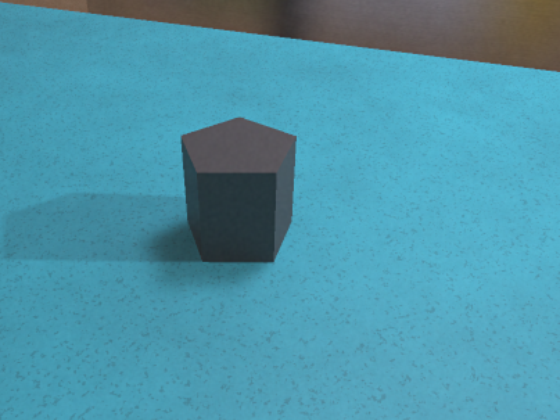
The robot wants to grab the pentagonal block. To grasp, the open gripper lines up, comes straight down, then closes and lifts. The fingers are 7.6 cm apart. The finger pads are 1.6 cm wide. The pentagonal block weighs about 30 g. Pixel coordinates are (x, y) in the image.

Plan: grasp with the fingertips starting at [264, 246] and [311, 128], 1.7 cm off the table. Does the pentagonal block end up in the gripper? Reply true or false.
true
